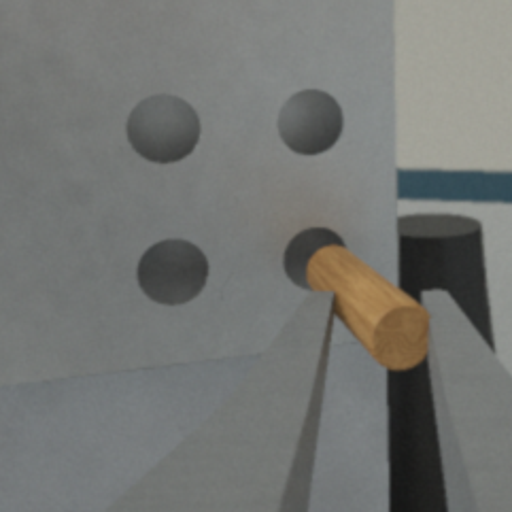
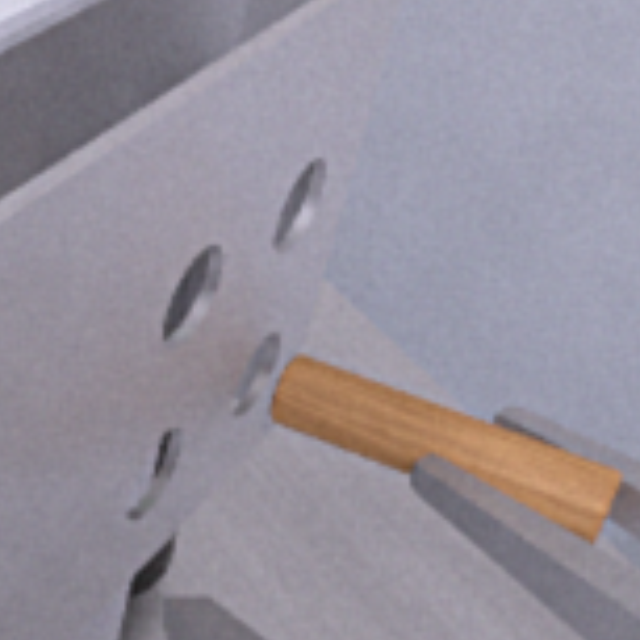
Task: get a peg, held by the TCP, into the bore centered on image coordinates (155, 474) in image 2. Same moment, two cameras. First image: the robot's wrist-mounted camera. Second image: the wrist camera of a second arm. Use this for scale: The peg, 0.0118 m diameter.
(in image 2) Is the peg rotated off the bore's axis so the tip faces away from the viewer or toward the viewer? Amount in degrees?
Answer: 0°
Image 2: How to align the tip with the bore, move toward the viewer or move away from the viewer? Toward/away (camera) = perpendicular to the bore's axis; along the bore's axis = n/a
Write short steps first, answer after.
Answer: Image 2: tip at [284, 387], bore at [155, 474]
Image 1: tip at [331, 270], bore at [173, 272]
Let g be the gap along the axis, d the offset away from image 2's camera, and s the offset downward in image 2
s ≈ -20.5 mm
In image 2 it looks 11.5 mm out along the axis: 0.96 g + 0.3 d + 0.02 s = 11.5
In image 1 it looks 34.0 mm across the axis (right is positive): 0.8 d - 0.6 s = 34.0
Solving: g = 3.9 mm, d = 27.1 mm
Answer: Toward
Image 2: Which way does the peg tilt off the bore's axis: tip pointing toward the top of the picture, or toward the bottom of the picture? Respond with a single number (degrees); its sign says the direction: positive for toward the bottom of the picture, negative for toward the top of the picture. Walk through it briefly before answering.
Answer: Tip at [284, 387]
50 mm back along its center line: [607, 509]
If it were straight, that would be at [595, 534]
The difference has a component of 27.4 px toward the top of the picture
At about 6.97 px/mm, that's 27.4 / 6.97 = 3.9 mm
Its rear end leans asin(3.9 / 50) = 4° that way, so its tip points toward the bottom of the picture
Answer: +4
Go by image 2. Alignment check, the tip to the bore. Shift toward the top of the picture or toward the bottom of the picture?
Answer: Down
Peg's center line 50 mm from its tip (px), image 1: [402, 336]
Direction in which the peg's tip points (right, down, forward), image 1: [-0.34, -0.10, 0.94]
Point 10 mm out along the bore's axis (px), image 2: [216, 506]
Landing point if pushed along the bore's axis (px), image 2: [262, 376]
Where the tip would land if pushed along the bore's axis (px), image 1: [328, 265]
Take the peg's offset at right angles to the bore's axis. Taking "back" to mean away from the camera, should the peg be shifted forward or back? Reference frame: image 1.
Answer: forward
